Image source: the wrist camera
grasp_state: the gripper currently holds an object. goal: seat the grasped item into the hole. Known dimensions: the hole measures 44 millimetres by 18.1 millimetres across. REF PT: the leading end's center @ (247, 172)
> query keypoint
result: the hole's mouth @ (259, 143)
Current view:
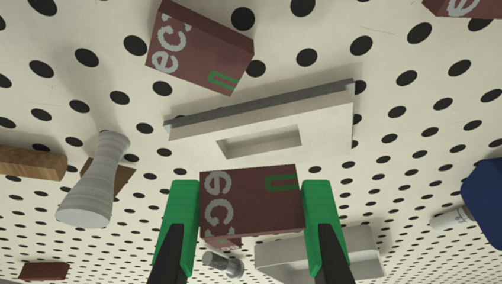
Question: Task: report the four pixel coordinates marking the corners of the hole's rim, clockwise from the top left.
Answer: (215, 140), (297, 123), (302, 145), (226, 159)
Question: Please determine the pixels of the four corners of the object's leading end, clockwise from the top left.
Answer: (199, 171), (295, 163), (290, 173), (203, 180)
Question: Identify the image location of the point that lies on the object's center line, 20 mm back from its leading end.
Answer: (252, 223)
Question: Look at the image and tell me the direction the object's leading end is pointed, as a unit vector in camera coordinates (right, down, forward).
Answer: [-0.09, -0.90, 0.44]
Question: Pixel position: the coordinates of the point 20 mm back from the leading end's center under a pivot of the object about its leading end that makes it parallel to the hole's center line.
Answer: (248, 219)
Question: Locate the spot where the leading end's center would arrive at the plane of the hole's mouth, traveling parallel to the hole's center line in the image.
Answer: (246, 117)
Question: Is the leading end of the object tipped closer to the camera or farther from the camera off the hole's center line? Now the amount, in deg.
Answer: closer, 14°
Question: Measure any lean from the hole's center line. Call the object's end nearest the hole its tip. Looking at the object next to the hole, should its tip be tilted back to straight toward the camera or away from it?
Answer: Its tip should be tilted back away from the camera.
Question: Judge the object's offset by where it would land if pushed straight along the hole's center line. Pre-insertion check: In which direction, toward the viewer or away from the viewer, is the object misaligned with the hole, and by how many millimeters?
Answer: Toward the viewer, 19.8 mm
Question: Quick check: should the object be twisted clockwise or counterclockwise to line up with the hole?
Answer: counterclockwise
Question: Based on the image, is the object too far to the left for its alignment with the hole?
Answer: Yes
